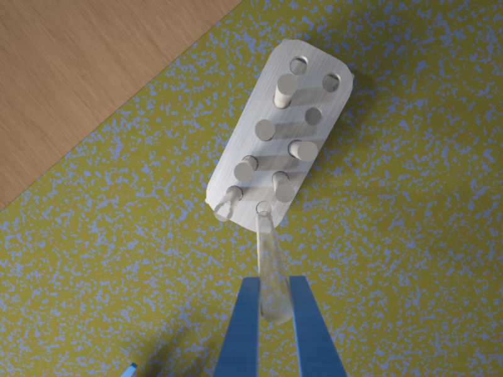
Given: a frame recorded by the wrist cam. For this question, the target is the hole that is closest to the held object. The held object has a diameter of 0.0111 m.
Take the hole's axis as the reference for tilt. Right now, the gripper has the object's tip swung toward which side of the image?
Left
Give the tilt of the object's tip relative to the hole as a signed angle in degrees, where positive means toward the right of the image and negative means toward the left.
-3.0°
